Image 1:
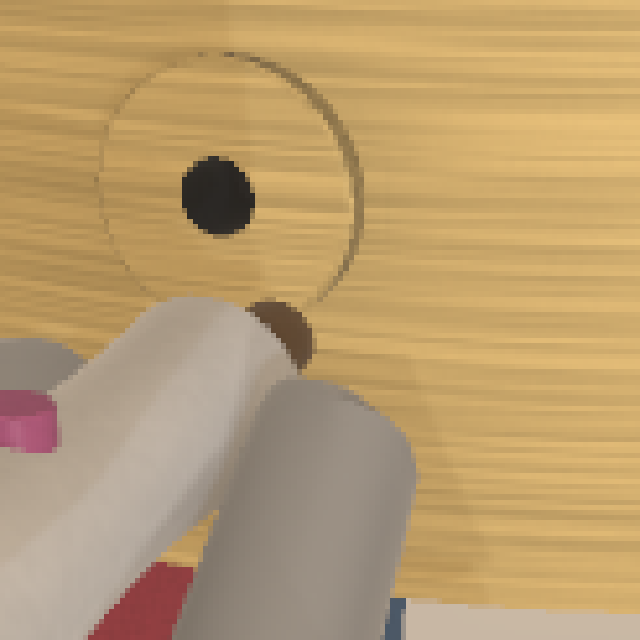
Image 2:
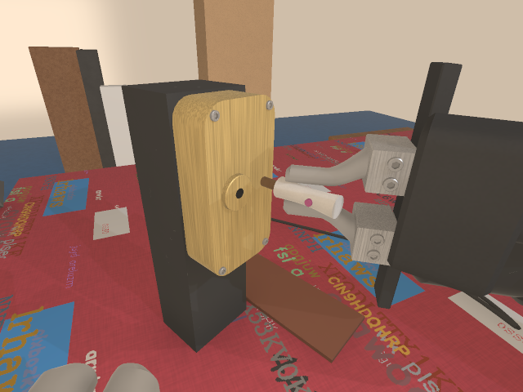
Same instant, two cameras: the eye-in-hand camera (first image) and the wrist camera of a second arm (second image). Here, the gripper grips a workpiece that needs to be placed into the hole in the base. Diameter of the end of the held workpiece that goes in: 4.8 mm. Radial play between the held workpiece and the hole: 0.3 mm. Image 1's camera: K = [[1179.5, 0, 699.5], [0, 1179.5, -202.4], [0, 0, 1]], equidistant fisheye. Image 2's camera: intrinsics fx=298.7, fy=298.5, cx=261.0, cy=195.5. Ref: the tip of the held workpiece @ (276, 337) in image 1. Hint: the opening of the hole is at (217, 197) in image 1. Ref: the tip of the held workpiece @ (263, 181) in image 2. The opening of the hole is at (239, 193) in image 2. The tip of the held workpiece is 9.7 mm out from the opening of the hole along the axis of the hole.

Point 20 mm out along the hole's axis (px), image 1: (69, 255)
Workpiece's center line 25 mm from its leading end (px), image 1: (69, 500)
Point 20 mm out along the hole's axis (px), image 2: (271, 206)
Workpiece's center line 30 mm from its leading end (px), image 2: (317, 200)
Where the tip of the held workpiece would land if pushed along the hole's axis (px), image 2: (248, 175)
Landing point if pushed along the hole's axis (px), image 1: (326, 298)
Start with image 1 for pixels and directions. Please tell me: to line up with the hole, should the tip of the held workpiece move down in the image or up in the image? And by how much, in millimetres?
Up, 6 mm
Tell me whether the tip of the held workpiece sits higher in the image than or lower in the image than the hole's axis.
Lower
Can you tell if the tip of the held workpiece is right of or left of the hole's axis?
Right
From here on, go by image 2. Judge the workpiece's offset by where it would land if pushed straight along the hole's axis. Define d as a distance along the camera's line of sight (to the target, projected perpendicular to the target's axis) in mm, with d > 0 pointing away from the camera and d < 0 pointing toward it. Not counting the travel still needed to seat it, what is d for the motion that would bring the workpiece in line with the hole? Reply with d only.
-1
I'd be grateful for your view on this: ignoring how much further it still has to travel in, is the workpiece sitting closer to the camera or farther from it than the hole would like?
farther
